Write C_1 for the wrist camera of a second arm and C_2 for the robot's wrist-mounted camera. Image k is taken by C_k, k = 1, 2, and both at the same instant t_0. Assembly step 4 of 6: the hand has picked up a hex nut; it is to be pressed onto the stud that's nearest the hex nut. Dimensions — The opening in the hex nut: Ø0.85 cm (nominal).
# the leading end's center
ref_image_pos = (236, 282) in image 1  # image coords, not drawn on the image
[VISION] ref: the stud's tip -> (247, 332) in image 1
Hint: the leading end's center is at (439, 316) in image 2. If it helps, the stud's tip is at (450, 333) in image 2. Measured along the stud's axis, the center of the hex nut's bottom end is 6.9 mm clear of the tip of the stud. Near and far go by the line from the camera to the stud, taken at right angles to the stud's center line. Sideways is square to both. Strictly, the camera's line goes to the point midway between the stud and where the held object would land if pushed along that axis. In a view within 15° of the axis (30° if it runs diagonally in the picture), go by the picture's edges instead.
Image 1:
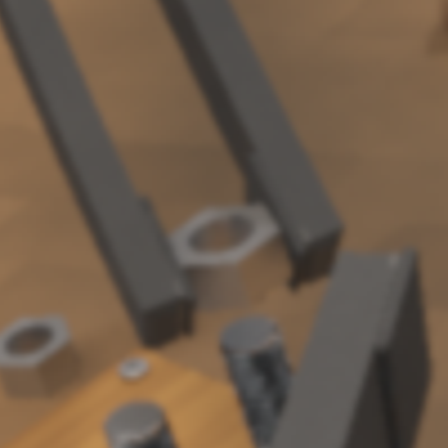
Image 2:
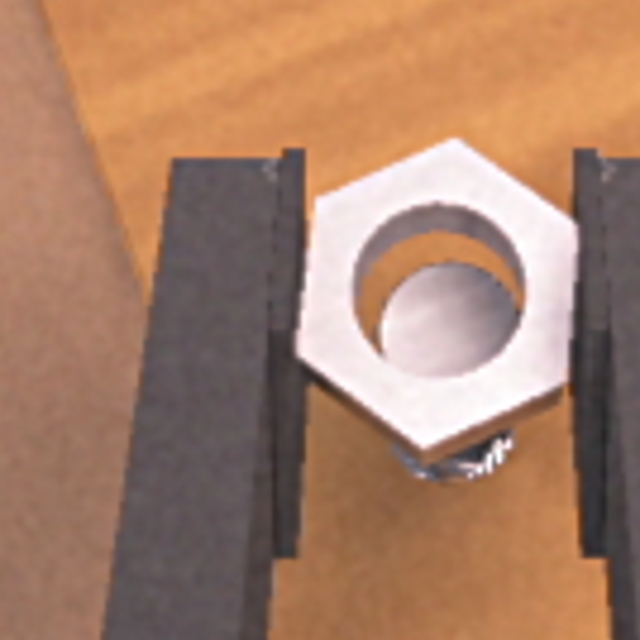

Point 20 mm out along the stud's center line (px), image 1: (204, 192)
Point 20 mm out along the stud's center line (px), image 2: (452, 252)
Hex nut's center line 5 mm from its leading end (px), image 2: (439, 296)
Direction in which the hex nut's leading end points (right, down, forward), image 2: [0.00, 0.40, 0.92]
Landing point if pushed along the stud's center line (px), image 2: (439, 342)
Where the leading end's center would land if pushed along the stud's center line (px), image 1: (250, 328)

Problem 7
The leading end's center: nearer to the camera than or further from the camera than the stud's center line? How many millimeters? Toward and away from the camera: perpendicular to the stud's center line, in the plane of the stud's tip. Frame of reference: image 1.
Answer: Further, 0.6 mm

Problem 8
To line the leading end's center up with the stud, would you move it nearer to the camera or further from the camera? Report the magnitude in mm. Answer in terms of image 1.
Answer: Nearer, 0.6 mm

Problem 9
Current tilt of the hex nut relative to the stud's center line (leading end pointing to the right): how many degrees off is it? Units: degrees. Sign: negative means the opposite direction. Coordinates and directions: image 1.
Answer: 0.0
